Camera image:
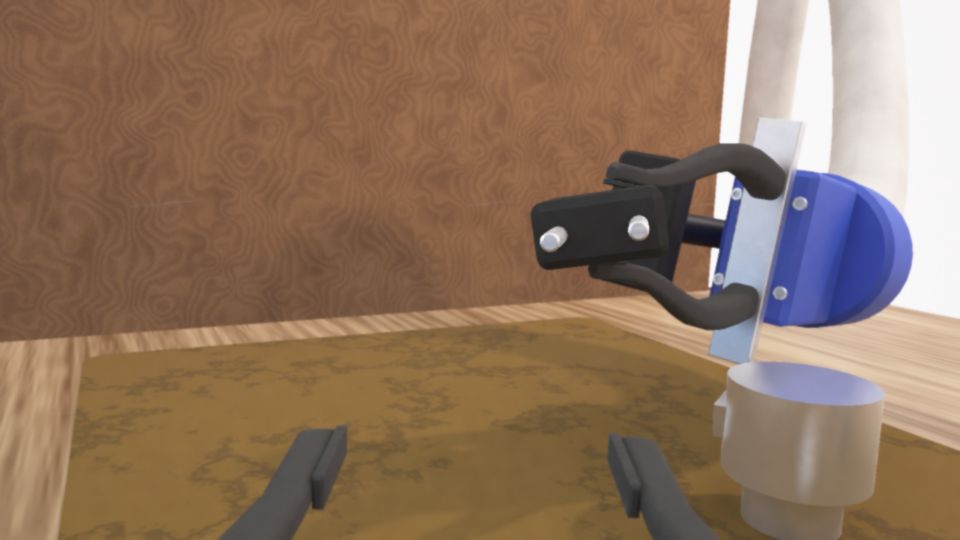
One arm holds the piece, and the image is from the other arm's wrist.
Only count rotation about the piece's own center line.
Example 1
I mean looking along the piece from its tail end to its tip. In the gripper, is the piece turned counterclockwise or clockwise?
clockwise
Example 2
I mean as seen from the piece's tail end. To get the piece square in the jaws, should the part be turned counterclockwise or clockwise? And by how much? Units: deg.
18° counterclockwise
